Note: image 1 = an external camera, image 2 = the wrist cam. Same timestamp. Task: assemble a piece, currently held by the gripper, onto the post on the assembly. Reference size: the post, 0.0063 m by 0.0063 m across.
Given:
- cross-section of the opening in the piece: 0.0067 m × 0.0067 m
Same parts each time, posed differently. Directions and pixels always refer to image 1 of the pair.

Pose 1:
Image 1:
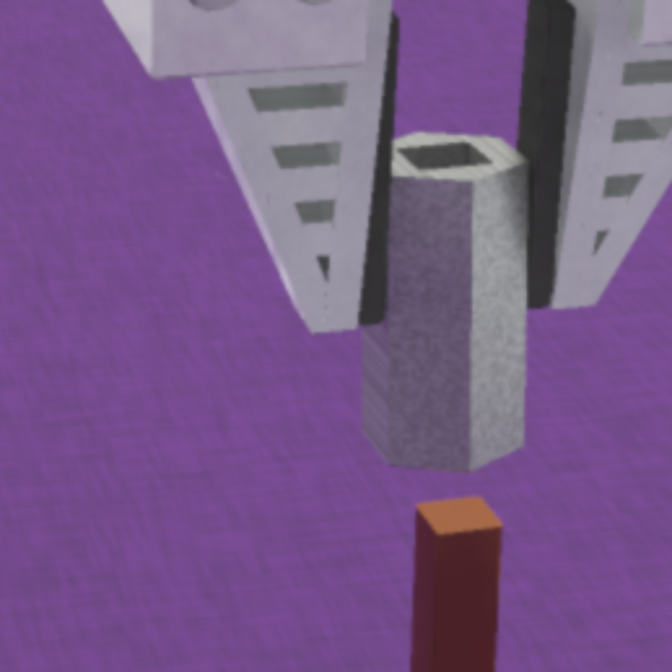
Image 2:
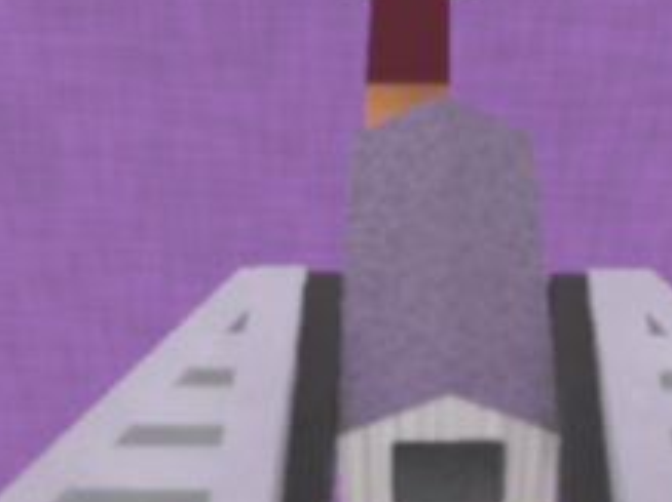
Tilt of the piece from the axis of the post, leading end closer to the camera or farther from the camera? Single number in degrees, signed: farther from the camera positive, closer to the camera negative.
-1
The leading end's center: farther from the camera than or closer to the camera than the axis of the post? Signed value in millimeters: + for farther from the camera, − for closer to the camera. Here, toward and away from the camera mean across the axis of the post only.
-2.4
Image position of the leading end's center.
(442, 442)

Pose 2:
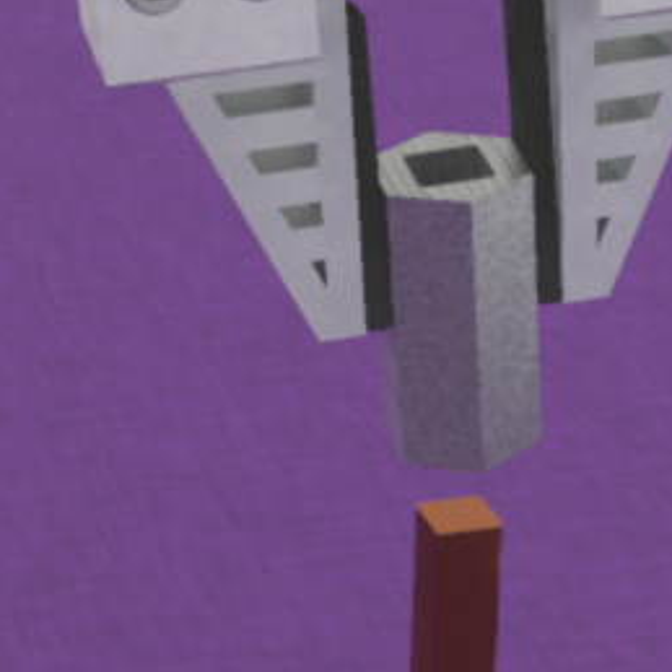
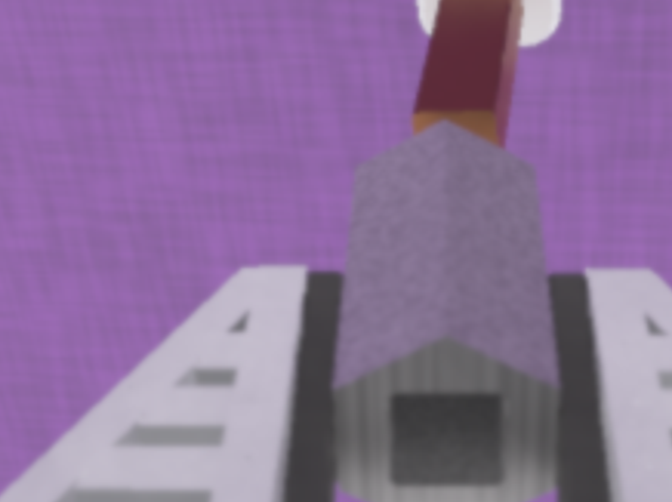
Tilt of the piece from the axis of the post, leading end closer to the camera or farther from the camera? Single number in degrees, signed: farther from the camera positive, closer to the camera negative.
+7
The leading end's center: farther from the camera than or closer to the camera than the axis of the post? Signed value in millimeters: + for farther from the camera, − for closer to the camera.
0.0
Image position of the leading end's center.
(462, 433)

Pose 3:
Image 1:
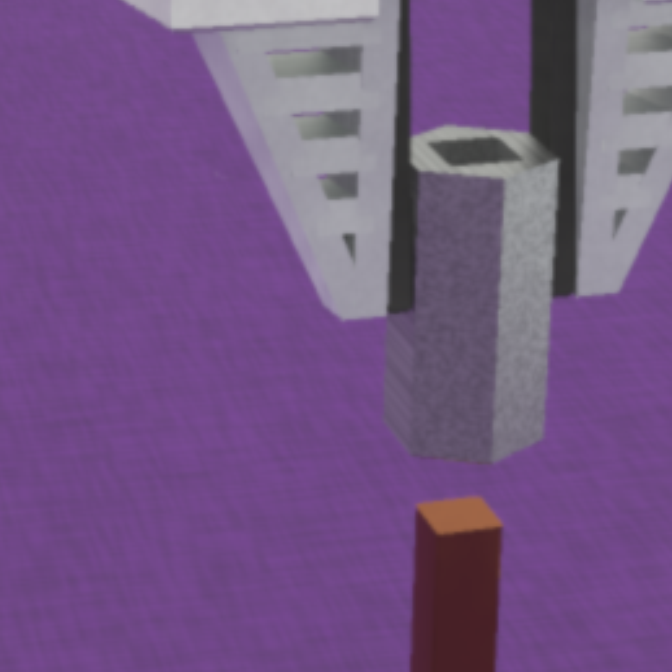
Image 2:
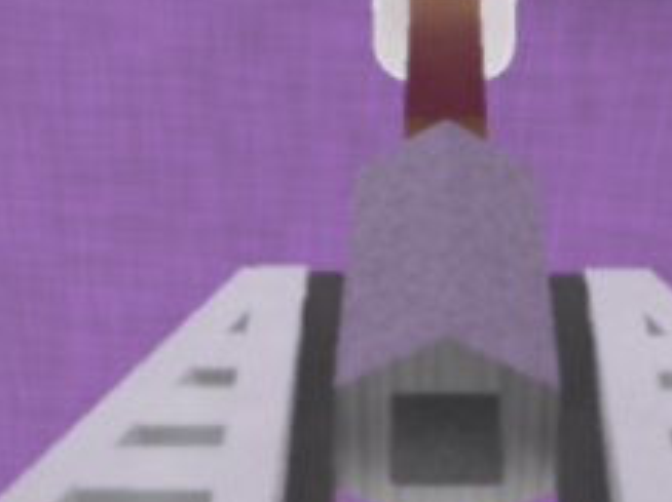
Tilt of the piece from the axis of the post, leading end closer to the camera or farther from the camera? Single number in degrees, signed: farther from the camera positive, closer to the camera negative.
0
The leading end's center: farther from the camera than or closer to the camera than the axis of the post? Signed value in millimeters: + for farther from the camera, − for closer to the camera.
0.0
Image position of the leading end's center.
(462, 432)

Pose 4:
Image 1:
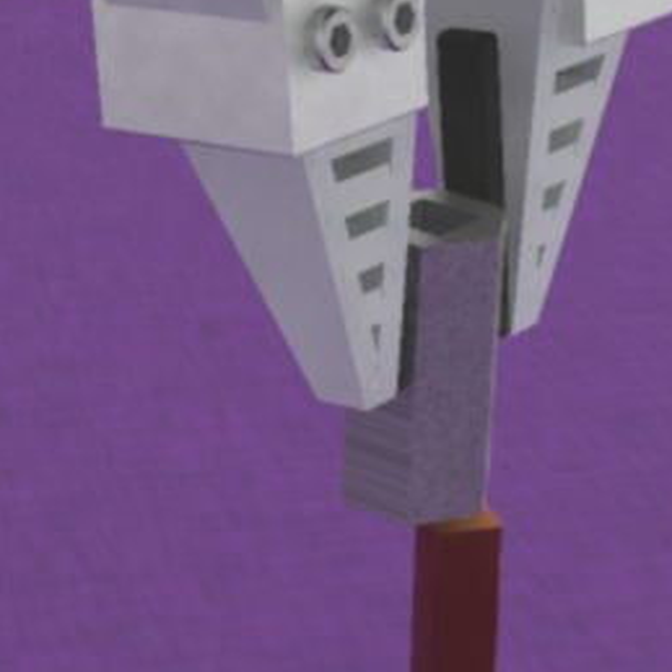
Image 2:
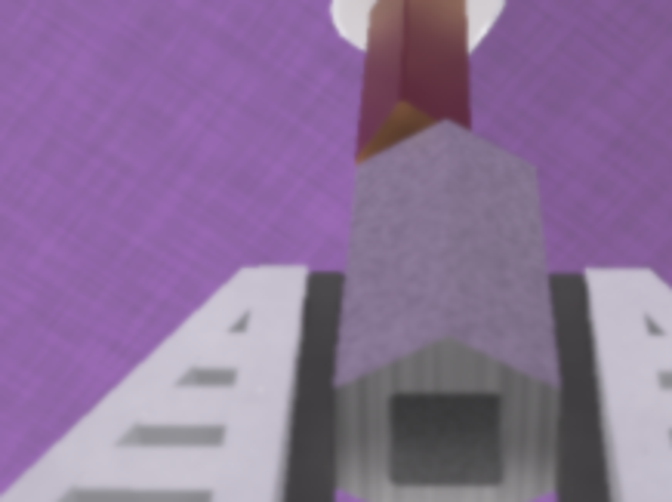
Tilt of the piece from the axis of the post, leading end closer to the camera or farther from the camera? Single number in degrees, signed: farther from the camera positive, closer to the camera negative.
+1
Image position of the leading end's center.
(416, 491)

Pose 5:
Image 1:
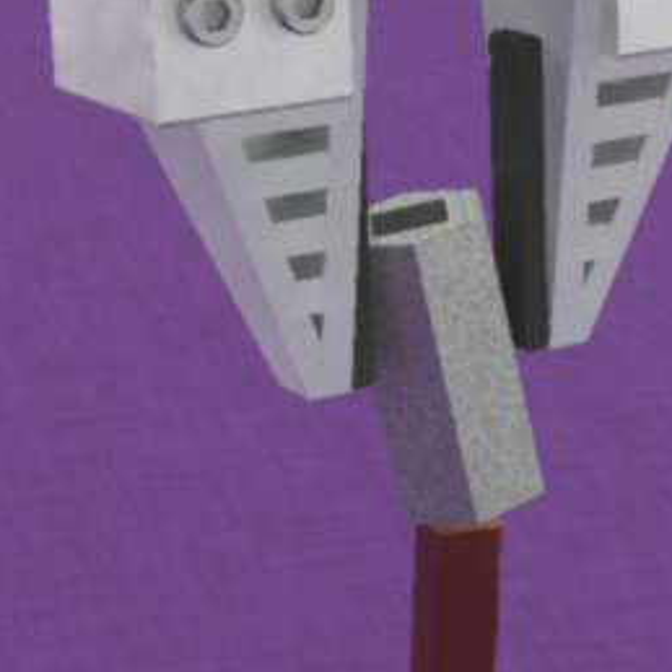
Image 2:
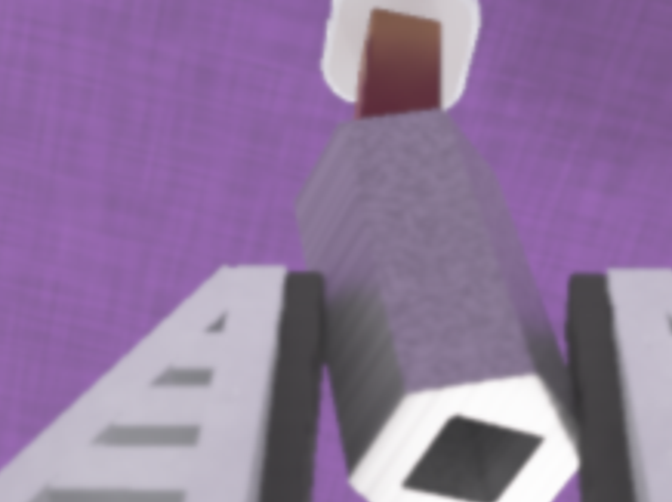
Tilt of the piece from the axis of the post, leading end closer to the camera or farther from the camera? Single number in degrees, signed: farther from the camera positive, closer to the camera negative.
-1
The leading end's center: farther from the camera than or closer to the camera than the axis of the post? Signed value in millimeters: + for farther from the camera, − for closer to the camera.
-2.3
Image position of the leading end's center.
(472, 493)

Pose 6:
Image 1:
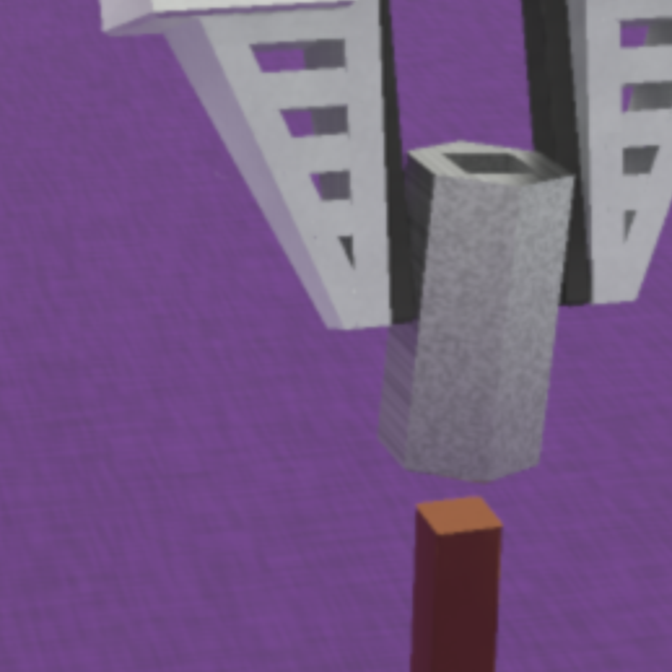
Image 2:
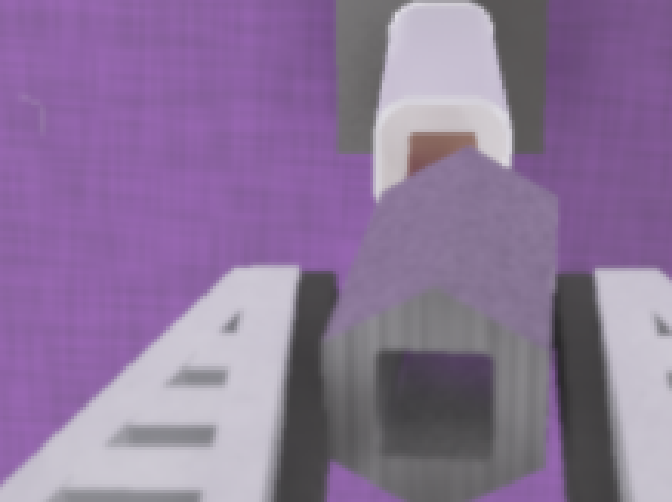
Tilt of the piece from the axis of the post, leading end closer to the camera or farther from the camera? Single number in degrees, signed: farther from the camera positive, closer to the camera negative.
-5
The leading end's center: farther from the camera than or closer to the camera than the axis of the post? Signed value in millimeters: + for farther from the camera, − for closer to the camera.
-3.9
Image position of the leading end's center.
(457, 454)
